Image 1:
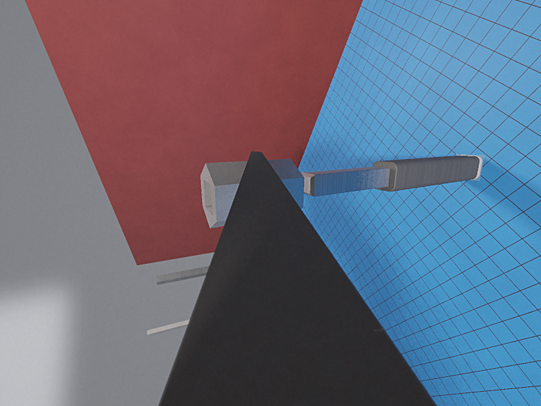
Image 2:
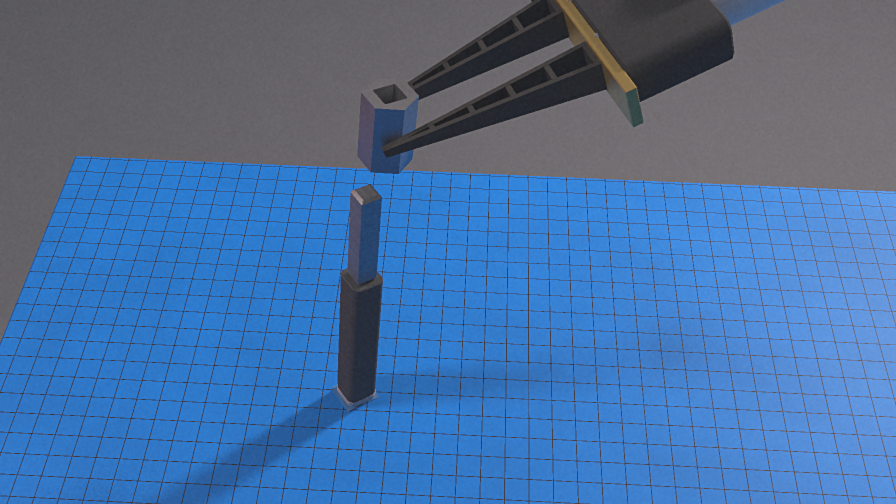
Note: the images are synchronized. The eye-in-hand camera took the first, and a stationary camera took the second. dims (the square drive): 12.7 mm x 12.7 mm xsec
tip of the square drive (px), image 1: [305, 184]
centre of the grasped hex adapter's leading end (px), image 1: [289, 187]
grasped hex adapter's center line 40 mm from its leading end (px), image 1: [210, 196]
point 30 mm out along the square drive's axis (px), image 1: [257, 189]
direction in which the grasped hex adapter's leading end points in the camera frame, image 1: [0.89, -0.12, 0.44]
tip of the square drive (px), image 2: [366, 192]
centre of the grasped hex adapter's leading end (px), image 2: [384, 158]
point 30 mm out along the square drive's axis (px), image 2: [368, 148]
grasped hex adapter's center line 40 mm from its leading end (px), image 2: [389, 96]
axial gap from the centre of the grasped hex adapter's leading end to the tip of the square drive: 17.5 mm
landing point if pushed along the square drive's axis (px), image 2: [383, 183]
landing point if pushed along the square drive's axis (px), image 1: [318, 184]

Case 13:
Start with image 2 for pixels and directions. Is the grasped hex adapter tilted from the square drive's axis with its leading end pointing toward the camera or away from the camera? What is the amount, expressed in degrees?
toward, 1°

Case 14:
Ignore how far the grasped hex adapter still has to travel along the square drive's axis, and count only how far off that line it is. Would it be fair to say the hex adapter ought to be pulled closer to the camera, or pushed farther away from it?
pulled

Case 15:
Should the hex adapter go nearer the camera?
Yes

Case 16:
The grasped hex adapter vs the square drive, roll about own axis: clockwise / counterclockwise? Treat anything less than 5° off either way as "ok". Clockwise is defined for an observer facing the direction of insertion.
ok

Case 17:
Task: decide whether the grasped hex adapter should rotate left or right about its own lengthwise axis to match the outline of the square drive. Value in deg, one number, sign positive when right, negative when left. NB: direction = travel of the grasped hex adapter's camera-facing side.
2

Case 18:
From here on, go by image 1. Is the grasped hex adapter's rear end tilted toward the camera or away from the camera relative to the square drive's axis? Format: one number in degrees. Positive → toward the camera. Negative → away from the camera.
1
